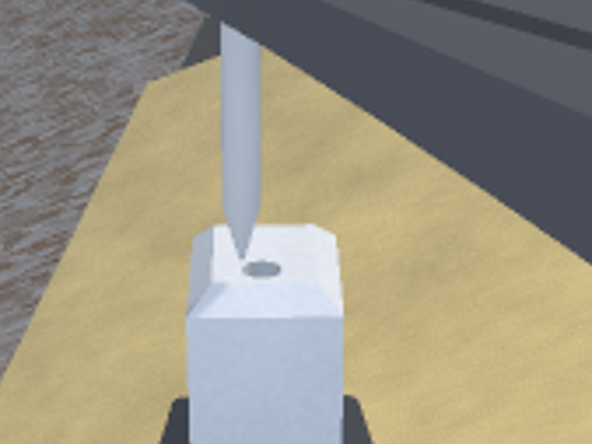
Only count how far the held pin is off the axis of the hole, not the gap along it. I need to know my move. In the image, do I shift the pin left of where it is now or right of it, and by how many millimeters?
Right of it, 1.9 mm
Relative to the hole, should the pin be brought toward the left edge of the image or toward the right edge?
It should be brought toward the right edge.
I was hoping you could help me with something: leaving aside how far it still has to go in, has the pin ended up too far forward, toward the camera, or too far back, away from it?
forward
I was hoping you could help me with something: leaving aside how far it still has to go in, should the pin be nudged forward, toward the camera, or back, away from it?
back
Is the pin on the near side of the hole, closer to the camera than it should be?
Yes
